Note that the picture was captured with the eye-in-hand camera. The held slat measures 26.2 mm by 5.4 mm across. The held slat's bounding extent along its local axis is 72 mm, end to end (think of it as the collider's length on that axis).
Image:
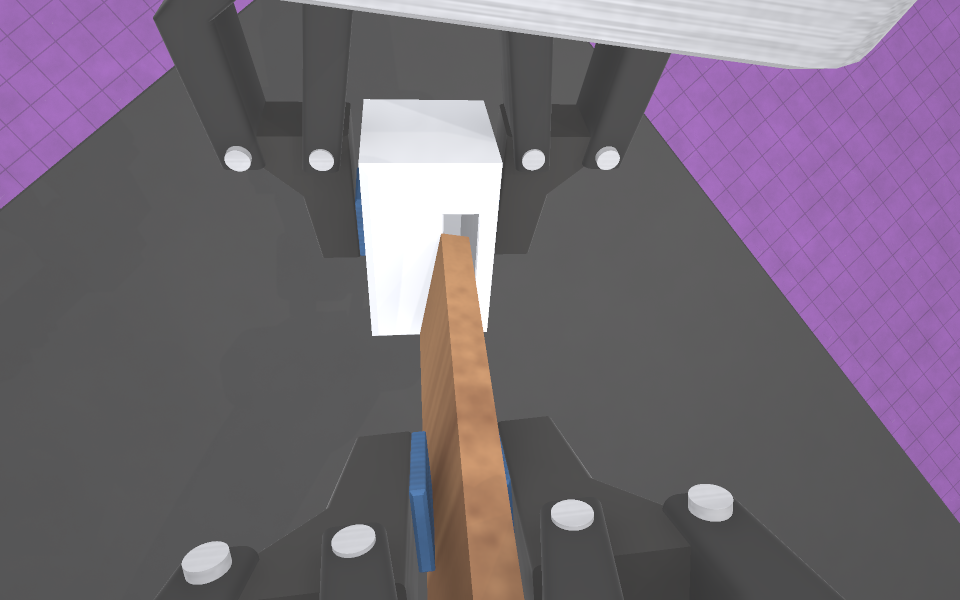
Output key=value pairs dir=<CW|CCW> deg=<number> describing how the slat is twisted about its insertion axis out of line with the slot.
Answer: dir=CW deg=9

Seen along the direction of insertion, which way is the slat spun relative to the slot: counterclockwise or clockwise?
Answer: It's spun clockwise.

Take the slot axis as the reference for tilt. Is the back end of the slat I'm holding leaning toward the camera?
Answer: Yes.

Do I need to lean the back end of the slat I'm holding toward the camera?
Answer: No.

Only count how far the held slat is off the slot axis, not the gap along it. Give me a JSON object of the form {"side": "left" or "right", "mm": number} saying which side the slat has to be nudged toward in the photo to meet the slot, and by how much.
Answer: {"side": "right", "mm": 4}

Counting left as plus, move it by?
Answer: -4 mm

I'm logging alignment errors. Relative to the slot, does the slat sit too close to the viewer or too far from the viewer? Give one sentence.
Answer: It sits too far from the viewer.

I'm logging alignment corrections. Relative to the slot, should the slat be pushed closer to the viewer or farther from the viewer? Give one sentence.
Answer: It should be pushed closer to the viewer.

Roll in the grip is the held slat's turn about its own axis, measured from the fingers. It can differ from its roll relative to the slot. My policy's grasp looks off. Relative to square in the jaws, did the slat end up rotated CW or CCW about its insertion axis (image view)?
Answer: CW

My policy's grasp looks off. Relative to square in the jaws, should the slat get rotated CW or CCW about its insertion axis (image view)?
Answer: CCW
